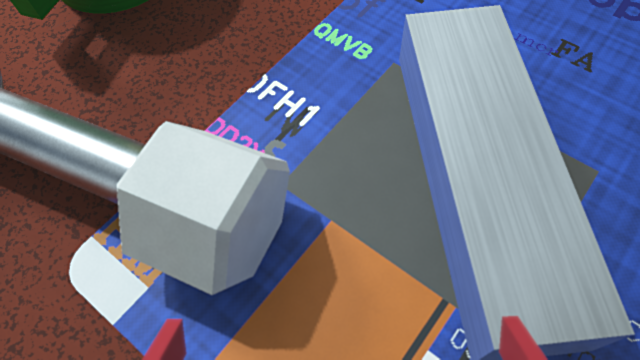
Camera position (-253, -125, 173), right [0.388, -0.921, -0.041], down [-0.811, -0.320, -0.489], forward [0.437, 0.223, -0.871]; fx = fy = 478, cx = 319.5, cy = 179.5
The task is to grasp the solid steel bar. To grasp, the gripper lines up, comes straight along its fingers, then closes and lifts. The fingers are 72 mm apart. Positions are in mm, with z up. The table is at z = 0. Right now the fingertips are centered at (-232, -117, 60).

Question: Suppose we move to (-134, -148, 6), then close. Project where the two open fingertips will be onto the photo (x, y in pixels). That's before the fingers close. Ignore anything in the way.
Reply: (413, 163) and (595, 160)

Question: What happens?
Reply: It's held firmly, and lifts cleanly.
